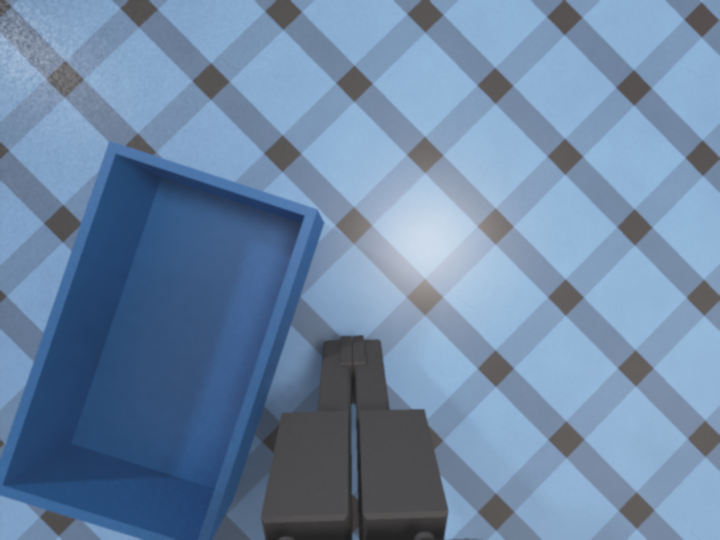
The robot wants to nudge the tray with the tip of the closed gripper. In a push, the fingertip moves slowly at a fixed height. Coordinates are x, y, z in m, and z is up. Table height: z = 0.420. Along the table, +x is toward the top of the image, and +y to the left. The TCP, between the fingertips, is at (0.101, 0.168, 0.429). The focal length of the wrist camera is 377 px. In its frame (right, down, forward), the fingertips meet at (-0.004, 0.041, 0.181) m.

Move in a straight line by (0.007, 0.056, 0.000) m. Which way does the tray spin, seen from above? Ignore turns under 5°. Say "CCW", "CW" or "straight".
straight

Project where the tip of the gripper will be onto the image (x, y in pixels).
(235, 341)

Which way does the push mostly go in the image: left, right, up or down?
left
